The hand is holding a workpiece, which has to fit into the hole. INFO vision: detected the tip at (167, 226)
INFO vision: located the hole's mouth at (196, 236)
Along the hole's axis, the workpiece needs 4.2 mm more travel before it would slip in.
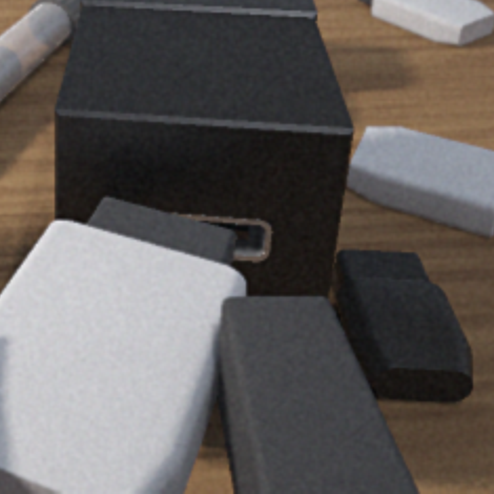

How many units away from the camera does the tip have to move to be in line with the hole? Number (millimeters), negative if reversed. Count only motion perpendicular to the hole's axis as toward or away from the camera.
4.5
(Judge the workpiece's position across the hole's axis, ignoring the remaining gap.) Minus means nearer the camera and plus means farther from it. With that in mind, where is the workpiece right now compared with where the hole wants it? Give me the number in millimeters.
-4.5 mm
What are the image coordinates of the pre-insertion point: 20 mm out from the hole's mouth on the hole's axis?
(199, 366)
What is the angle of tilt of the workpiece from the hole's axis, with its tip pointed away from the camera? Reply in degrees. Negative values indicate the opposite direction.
-1
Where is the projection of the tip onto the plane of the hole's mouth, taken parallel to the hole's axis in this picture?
(168, 204)
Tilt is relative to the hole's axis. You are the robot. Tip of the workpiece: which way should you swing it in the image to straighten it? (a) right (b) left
b
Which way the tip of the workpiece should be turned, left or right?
It should be turned to the left.
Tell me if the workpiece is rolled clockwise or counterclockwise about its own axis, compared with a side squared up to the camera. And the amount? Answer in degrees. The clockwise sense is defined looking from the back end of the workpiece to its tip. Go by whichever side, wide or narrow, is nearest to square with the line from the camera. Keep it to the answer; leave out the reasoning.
Counterclockwise, 19°
